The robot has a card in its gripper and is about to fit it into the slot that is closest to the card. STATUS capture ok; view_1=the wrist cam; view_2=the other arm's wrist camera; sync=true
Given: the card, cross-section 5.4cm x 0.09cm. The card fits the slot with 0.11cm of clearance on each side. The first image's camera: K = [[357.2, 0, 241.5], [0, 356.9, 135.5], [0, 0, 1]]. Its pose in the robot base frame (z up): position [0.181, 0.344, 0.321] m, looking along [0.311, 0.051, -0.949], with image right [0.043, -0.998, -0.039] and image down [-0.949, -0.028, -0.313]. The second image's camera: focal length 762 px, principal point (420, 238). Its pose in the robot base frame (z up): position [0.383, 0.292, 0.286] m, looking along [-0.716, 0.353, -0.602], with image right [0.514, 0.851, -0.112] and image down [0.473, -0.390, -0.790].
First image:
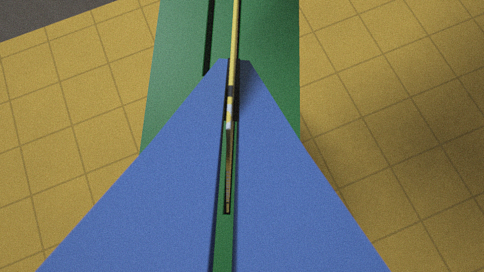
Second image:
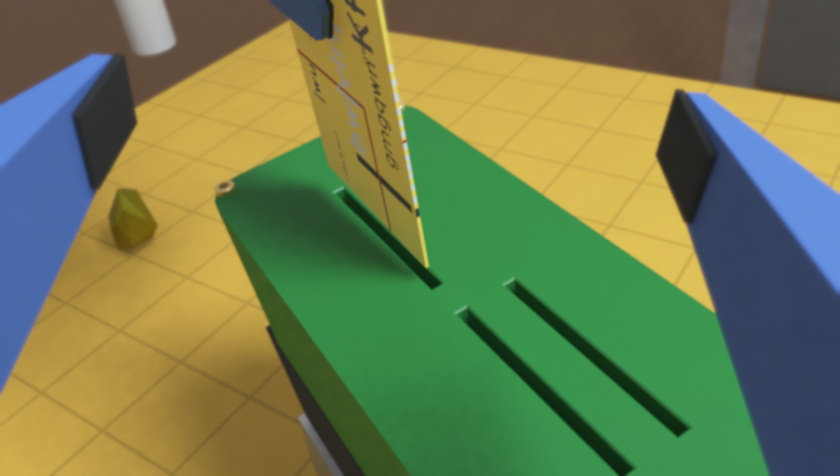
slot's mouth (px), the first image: (230, 153)
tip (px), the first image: (230, 151)
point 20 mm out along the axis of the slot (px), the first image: (230, 140)
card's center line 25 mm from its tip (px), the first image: (231, 129)
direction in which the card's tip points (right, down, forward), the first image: [-0.04, 0.39, 0.92]
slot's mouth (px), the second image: (383, 233)
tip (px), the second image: (374, 212)
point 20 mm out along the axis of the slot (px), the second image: (366, 174)
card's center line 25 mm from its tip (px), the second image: (357, 138)
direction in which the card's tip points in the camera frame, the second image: [0.13, 0.72, 0.68]
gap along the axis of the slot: 7.0 mm
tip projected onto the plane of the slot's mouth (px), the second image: (380, 231)
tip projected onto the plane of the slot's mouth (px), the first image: (230, 155)
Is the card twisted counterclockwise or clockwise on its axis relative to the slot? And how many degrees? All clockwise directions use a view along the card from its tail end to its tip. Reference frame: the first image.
0°
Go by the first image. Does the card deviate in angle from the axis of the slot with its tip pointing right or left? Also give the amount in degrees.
1° right
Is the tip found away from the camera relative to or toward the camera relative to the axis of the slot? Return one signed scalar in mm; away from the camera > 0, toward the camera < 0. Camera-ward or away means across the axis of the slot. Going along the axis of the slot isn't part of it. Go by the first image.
-1.2
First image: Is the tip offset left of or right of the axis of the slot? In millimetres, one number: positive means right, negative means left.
0.3
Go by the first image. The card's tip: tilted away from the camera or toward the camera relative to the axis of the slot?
toward
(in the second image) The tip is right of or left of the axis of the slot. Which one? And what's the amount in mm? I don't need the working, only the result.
0.7 mm left
